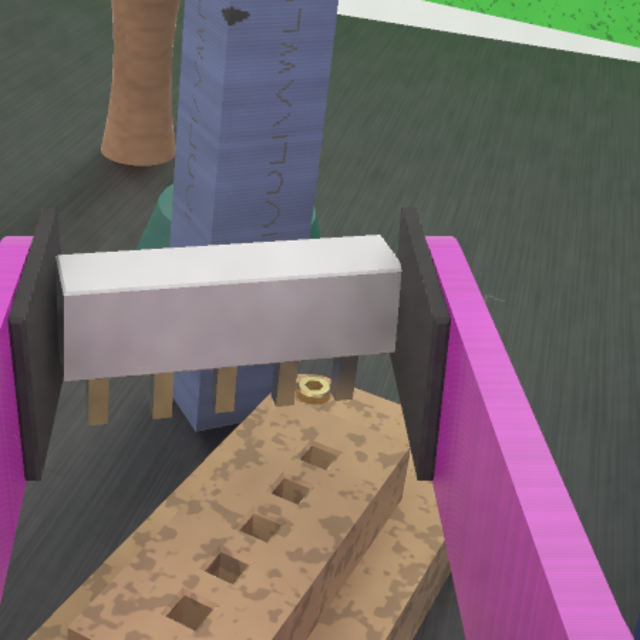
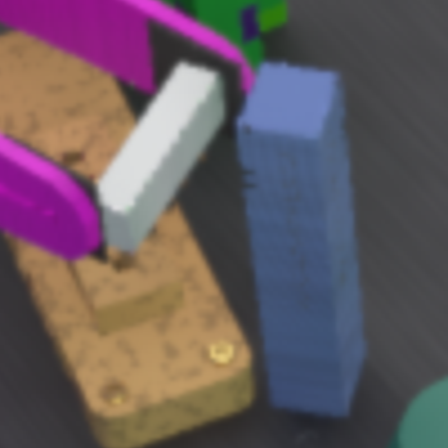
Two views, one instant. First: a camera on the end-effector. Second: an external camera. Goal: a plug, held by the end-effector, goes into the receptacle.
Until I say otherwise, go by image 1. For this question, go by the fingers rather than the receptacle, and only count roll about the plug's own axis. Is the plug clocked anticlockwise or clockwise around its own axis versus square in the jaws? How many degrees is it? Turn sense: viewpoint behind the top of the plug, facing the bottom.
14° anticlockwise

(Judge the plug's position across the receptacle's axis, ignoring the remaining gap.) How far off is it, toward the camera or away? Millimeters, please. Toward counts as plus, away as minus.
-14.8 mm

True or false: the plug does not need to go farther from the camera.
True

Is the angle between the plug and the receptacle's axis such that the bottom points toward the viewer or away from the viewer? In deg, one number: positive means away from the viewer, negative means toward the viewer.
2

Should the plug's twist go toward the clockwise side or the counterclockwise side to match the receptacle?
counterclockwise

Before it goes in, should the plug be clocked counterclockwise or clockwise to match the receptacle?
counterclockwise

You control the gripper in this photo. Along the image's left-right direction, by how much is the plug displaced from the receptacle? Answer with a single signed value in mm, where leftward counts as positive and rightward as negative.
+6.2 mm

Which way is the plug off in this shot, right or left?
It's off to the left.
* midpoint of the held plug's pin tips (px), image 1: x=222, y=406
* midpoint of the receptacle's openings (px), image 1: x=260, y=524
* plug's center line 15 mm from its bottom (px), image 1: x=229, y=306
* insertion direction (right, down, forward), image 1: [-0.08, 0.90, 0.43]
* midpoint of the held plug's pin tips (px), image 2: x=166, y=208
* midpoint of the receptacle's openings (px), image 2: x=97, y=208
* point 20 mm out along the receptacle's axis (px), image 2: x=85, y=144
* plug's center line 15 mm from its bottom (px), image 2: x=157, y=157
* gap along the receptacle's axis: 5.7 mm
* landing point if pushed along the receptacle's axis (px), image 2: x=169, y=226
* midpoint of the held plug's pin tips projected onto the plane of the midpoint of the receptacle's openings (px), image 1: x=219, y=442

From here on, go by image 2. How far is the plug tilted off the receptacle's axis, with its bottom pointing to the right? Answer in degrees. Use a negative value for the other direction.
0
